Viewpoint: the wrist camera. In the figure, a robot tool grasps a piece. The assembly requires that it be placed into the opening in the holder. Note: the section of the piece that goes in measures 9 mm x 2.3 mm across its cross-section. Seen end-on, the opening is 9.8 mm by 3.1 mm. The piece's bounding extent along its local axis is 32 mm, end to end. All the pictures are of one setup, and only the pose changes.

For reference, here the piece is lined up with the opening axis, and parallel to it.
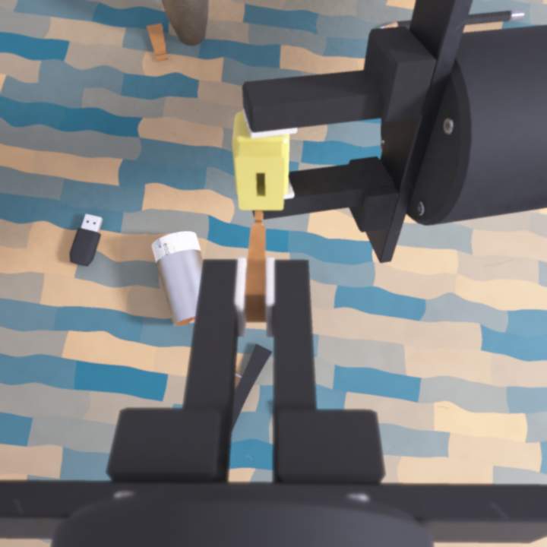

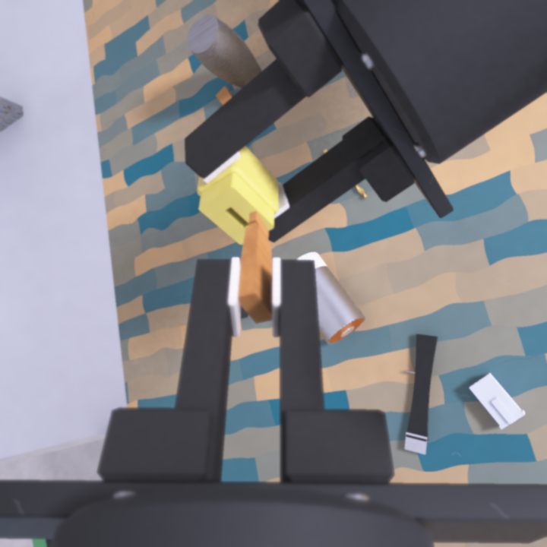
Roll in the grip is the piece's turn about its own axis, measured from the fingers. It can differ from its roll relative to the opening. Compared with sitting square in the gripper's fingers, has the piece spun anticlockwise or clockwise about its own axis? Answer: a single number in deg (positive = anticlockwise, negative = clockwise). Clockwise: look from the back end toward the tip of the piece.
23
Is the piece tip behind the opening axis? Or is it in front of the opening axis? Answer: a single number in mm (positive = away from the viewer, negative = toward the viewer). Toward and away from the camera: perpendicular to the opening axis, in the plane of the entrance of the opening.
-9.7
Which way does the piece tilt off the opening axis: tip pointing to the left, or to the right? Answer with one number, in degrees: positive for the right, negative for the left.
0

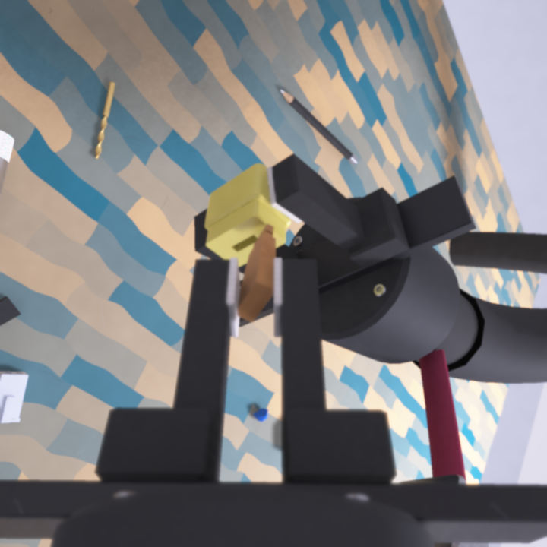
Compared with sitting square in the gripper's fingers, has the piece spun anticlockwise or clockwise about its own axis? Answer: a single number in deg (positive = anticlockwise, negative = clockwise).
-29
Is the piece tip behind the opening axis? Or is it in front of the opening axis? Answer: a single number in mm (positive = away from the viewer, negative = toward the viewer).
-6.1
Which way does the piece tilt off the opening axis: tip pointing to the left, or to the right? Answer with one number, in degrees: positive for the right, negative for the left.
3

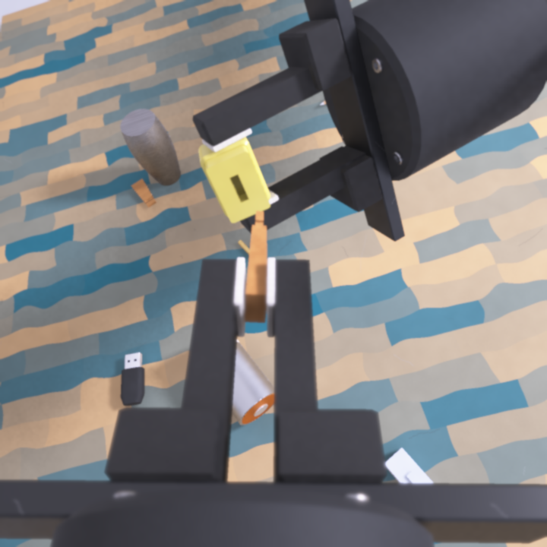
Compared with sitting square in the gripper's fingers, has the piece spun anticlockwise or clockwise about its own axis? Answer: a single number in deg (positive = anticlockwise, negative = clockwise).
-4
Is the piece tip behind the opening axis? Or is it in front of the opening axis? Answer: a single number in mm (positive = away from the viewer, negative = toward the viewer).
2.7
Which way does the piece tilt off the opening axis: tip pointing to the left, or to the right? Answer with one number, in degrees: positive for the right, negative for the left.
15

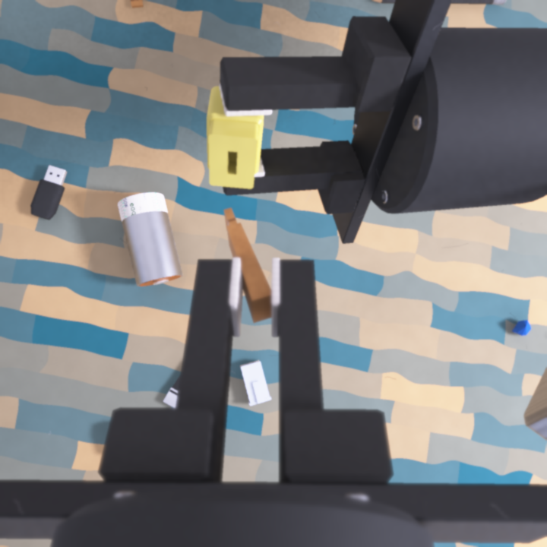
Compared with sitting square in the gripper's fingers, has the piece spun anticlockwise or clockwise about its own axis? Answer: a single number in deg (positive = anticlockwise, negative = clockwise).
0
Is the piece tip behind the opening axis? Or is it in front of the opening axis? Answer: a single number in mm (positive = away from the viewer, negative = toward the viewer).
-1.7
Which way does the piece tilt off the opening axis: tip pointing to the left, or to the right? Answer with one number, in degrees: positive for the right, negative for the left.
-20

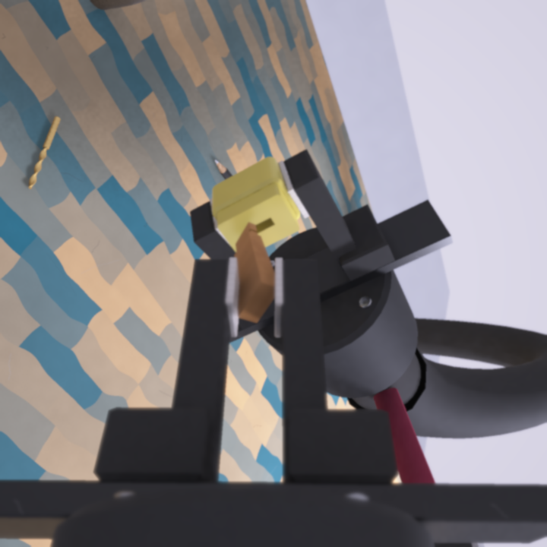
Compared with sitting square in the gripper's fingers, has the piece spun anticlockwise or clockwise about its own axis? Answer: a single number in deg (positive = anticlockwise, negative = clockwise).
-30
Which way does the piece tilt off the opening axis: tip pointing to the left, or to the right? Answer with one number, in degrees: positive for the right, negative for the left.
-3

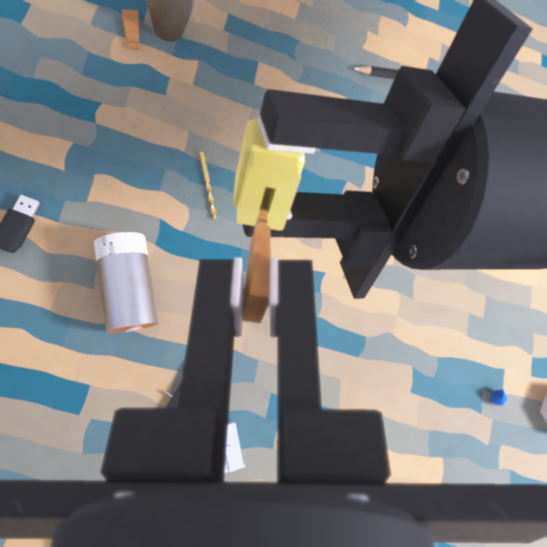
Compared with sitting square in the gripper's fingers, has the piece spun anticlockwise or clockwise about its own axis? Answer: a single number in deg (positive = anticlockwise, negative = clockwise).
-14
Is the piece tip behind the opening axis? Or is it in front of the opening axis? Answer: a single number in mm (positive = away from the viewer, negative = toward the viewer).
3.8
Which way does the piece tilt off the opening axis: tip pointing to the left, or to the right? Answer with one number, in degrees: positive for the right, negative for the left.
1

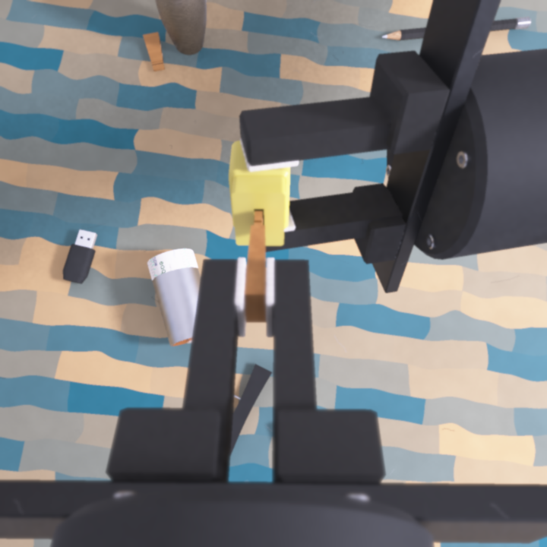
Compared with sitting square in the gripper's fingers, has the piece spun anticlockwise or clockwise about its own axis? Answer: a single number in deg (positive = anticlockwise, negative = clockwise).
0
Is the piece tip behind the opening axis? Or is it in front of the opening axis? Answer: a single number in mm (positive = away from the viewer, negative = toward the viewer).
-0.1
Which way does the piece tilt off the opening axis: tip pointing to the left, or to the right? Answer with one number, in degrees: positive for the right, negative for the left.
0
